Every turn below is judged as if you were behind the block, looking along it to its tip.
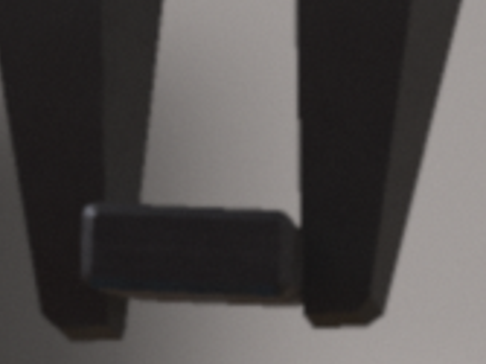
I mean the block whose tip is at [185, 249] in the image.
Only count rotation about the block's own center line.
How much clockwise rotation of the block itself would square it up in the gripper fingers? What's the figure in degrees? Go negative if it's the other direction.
5
